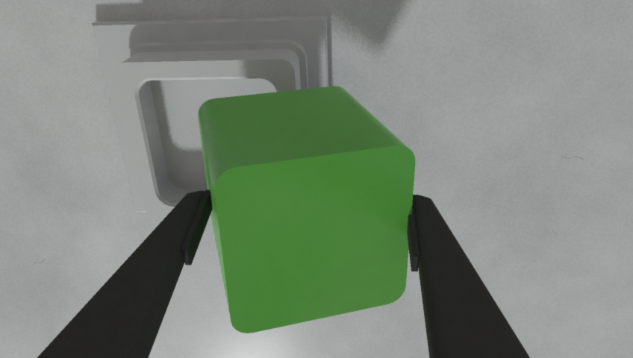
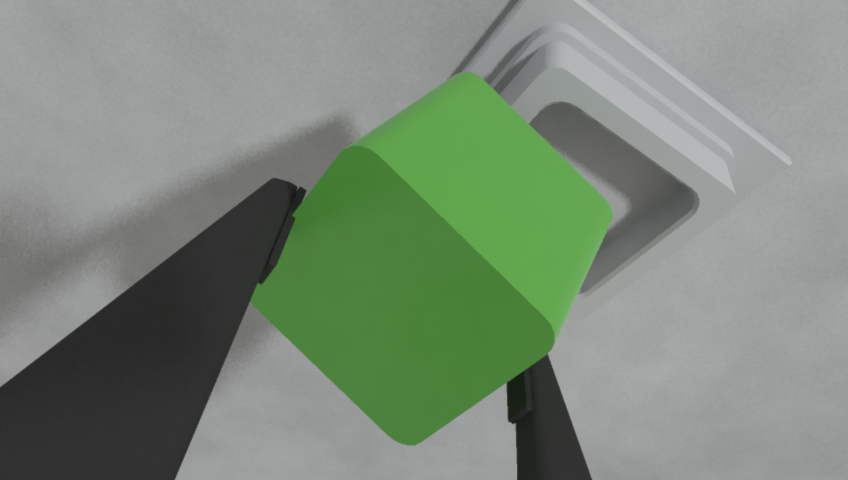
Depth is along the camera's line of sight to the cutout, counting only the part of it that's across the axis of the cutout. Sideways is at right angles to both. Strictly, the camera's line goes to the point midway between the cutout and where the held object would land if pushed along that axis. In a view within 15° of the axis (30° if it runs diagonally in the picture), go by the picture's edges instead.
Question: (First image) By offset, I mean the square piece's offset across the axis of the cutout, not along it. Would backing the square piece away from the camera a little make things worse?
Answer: No
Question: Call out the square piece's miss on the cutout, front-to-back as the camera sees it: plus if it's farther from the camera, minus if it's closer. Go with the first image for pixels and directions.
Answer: -12 mm
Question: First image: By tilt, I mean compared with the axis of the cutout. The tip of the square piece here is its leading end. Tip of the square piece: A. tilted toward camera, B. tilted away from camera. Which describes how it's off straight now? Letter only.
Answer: B
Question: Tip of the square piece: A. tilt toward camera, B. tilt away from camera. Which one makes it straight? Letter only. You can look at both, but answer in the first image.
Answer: A
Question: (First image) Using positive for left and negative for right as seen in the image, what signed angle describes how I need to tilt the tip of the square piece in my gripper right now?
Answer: -17.7°
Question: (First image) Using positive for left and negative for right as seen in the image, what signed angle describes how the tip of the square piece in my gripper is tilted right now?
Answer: 17.7°
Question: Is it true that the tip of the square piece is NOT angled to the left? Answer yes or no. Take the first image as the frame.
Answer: no
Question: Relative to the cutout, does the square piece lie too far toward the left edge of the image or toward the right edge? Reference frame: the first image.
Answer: It lies too far toward the right edge.
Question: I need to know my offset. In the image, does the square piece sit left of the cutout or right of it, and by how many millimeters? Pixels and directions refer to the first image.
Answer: Right of it, 19 mm
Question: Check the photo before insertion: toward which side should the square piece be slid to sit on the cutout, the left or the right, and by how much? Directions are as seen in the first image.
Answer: The left, 19 mm
